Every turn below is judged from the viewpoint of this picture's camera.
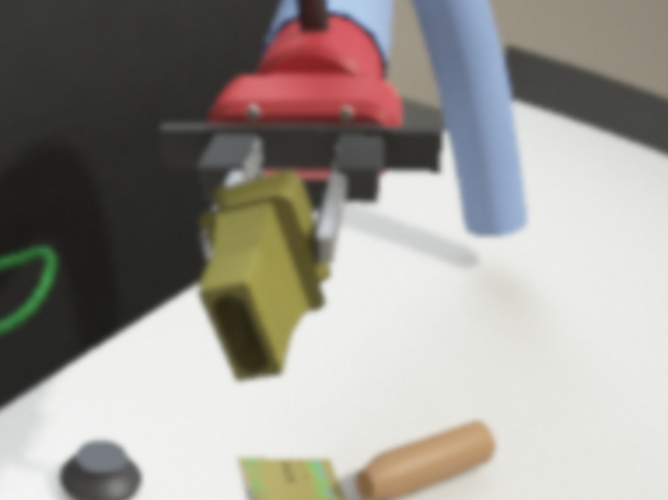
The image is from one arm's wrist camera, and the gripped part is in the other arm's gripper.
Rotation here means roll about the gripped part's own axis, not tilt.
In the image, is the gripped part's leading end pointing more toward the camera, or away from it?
toward
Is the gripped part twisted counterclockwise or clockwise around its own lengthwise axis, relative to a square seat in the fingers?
counterclockwise
